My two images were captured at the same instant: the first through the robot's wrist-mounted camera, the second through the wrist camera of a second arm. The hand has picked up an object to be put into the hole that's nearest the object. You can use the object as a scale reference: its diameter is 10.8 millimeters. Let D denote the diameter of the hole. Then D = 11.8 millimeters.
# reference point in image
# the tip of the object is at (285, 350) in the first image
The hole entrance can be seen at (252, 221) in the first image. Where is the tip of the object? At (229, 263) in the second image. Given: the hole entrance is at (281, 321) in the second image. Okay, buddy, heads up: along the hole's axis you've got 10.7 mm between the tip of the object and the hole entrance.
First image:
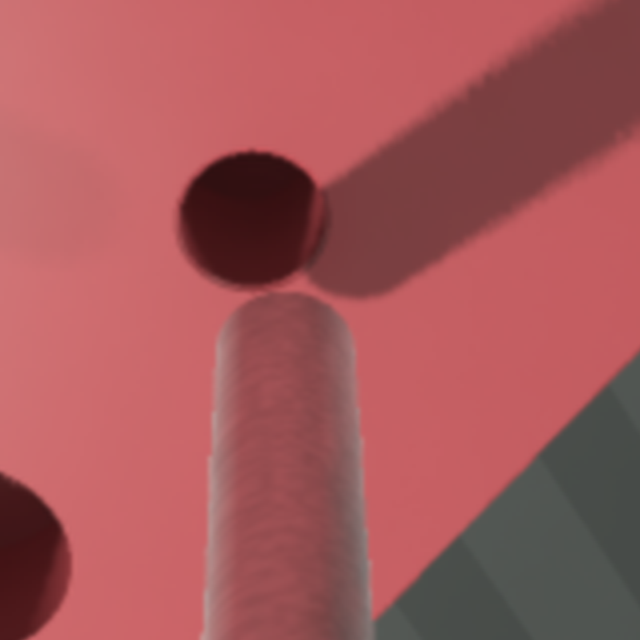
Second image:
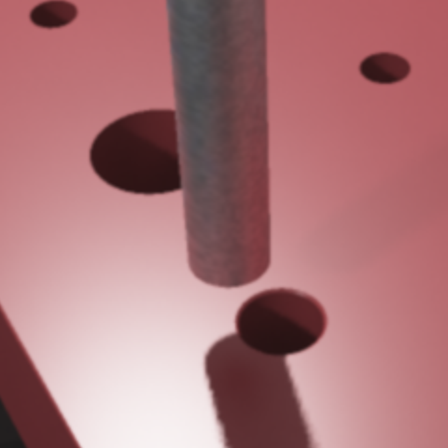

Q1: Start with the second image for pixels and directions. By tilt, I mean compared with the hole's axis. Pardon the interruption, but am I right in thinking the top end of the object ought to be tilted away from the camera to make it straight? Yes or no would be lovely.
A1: No
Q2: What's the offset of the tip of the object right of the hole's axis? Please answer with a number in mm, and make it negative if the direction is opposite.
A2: -6.5
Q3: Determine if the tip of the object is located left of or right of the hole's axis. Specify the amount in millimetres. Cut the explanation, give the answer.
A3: left, 6.5 mm
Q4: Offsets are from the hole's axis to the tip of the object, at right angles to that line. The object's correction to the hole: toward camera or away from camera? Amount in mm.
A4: Toward camera, 0.7 mm.
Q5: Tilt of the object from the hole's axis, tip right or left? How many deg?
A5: left, 1°
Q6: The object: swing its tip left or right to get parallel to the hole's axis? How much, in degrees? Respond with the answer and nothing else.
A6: right, 1°
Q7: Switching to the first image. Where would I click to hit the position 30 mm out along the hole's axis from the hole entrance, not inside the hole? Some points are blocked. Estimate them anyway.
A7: (267, 399)
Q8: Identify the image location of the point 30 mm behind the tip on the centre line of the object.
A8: (287, 559)
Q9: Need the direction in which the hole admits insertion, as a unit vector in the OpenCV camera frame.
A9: [-0.03, -0.50, 0.86]
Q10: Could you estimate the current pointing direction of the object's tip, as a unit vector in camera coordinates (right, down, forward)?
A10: [0.01, -0.51, 0.86]
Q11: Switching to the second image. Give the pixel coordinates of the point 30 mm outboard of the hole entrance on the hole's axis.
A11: (276, 145)
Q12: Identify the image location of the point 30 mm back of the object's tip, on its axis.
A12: (219, 62)
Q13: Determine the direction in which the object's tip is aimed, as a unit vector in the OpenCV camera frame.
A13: [0.02, 0.63, 0.77]
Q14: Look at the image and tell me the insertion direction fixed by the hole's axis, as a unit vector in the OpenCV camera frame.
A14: [0.03, 0.60, 0.80]
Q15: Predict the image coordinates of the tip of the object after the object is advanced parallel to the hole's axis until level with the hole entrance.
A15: (233, 319)
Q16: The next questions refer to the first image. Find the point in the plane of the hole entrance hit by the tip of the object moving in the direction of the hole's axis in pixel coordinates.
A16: (279, 290)
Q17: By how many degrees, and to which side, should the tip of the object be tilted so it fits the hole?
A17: 2° to the left
